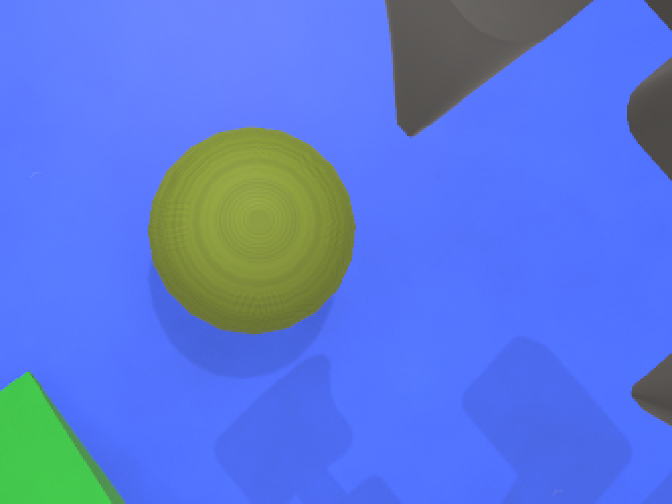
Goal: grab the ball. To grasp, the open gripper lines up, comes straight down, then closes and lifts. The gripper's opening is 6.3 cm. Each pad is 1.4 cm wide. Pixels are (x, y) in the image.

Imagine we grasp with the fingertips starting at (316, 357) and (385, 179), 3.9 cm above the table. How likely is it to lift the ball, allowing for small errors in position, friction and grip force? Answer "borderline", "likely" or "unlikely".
unlikely
